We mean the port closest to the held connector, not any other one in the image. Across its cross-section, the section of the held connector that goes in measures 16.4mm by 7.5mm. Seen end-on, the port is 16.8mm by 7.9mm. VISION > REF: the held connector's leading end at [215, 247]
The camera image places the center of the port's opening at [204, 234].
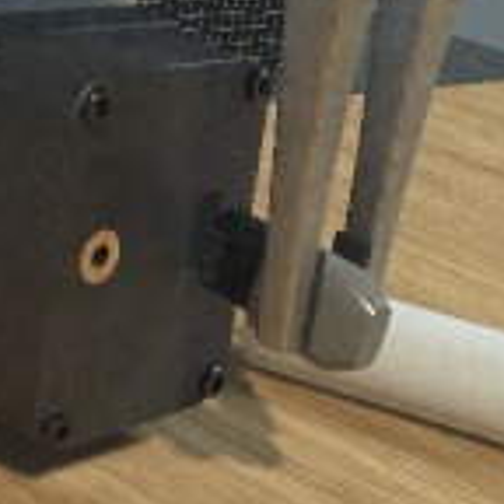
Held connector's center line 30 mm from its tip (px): [336, 317]
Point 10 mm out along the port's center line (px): [243, 249]
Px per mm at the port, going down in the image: 5.2
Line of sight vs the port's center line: 53.9°
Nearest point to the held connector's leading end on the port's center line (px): [223, 241]
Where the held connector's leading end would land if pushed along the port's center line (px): [195, 240]
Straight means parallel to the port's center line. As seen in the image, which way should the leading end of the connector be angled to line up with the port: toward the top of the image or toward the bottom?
bottom
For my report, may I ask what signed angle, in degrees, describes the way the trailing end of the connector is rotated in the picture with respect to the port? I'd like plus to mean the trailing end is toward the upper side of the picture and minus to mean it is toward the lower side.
-6.6°
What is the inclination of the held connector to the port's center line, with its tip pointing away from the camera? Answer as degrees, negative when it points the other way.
-4.1
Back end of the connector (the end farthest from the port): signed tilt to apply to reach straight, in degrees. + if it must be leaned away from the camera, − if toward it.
-4.1°
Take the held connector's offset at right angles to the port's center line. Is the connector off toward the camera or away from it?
toward
